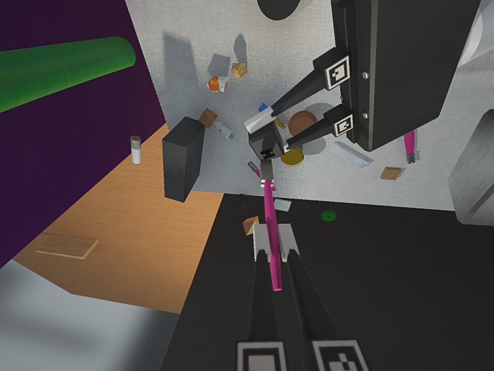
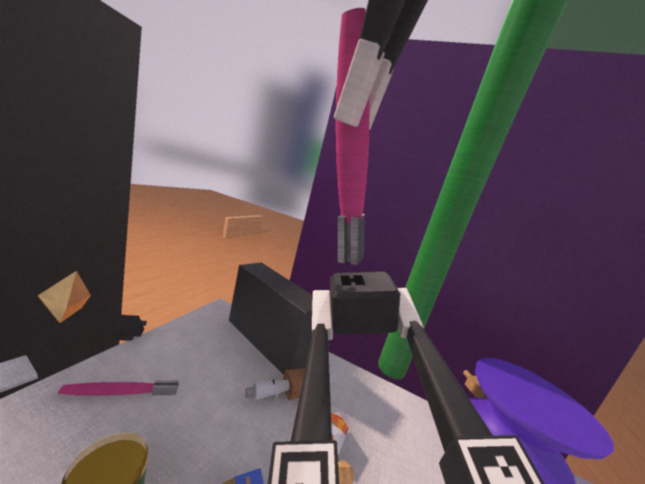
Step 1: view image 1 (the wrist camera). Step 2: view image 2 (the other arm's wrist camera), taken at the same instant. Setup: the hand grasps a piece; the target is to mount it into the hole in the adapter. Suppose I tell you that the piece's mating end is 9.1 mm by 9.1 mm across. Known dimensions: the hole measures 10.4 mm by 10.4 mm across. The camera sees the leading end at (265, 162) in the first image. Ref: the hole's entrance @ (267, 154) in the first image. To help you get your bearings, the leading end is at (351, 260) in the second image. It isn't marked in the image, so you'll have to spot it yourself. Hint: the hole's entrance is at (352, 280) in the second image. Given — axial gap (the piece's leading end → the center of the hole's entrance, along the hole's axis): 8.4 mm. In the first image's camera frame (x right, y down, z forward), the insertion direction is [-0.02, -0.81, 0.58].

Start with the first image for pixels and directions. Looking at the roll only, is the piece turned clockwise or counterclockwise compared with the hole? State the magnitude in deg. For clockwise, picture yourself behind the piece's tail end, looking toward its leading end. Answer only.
Clockwise, 27°
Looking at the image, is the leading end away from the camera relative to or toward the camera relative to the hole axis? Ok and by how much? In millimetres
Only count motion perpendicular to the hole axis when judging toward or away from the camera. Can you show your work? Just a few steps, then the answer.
The first image: leading end at (265, 162), hole at (267, 154)
The second image: leading end at (351, 260), hole at (352, 280)
Let g be the gap along the axis, d the offset away from the first image's camera, and s the offset to the right in the first image
s ≈ -2.9 mm
In the first image it looks 6.9 mm out along the axis: 0.72 g + 0.7 d + 0.01 s = 6.9
In the second image it looks -0.7 mm across the axis (right is positive): -0.98 d - 0.18 s = -0.7
Solving: g = 8.4 mm, d = 1.2 mm
=> Away, 1.2 mm
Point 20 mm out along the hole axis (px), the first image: (269, 172)
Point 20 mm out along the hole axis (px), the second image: (352, 238)
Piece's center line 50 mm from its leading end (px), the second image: (352, 143)
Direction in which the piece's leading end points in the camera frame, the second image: [0.03, 0.95, 0.30]
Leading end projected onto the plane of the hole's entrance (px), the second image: (350, 277)
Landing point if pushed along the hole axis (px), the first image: (264, 155)
